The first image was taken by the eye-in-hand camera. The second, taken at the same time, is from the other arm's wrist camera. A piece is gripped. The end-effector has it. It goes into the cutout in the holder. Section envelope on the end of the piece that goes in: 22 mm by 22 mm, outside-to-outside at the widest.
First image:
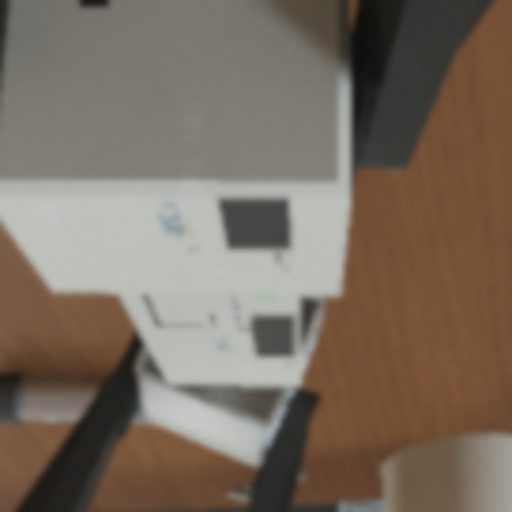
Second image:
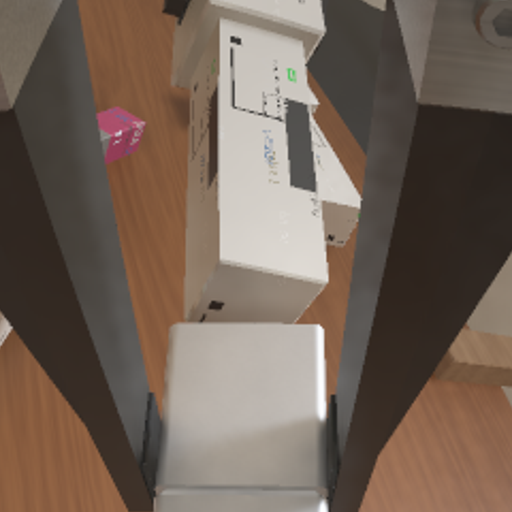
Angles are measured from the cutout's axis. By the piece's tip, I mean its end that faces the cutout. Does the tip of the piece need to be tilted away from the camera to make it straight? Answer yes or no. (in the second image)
no
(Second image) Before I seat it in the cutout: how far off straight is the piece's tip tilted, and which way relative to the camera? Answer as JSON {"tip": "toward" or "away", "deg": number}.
{"tip": "away", "deg": 4.5}
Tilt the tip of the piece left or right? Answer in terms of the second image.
Left
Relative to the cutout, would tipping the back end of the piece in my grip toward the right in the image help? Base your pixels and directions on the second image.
Yes
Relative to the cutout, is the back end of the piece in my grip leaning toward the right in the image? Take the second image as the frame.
No
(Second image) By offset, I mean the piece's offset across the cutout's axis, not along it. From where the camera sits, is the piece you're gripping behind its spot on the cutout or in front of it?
In front
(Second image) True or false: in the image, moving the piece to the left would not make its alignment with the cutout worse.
True
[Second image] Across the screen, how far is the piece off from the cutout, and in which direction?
0.8 mm to the right
